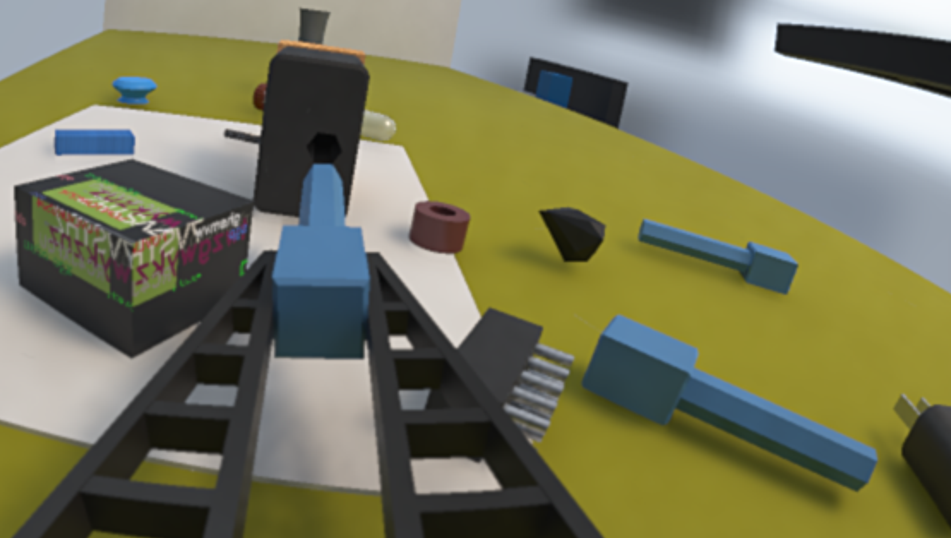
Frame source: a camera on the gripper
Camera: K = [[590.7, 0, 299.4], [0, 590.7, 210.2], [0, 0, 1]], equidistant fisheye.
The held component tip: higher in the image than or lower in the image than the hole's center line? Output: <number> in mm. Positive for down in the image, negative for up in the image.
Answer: +1.2
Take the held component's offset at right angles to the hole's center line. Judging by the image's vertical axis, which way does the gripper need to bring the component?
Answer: Up
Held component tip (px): [322, 180]
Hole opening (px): [324, 148]
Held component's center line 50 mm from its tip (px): [321, 237]
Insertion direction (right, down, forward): [0.04, -0.33, 0.94]
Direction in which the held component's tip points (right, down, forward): [0.04, -0.33, 0.94]
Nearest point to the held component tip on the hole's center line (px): [324, 177]
